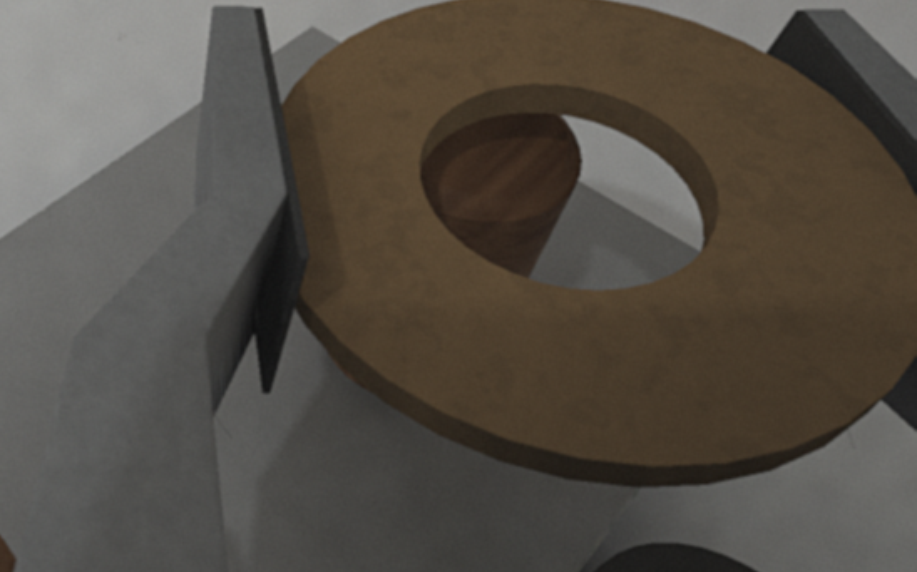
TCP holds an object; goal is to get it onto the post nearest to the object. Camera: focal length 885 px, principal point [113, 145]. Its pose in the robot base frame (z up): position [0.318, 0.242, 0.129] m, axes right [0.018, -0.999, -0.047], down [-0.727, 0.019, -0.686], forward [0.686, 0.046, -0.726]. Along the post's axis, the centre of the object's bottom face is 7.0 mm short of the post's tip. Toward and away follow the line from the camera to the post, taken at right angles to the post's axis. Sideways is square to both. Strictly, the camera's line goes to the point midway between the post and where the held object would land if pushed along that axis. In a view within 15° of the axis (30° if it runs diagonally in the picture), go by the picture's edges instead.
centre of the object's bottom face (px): [552, 204]
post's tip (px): [472, 127]
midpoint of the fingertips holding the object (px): [494, 87]
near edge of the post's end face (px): [444, 186]
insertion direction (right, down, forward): [0.05, 0.69, 0.73]
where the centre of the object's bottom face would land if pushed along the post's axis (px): [531, 248]

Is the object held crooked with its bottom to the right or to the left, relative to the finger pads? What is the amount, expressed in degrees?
right, 9°

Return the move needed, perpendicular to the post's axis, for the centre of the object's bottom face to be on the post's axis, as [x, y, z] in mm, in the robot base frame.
[17.4, 1.4, 0.0]

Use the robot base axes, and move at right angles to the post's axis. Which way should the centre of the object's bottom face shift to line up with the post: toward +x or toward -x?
+x

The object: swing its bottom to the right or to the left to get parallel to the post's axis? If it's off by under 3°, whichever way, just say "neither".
left

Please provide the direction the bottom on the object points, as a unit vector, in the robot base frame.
[0.00, -0.10, -0.99]

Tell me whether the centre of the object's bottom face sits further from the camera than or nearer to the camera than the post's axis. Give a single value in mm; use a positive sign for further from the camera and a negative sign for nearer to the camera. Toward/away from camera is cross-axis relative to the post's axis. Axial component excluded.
-14.2

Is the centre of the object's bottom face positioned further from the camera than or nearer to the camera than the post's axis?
nearer

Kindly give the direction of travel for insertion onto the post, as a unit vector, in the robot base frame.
[0.00, 0.00, -1.00]
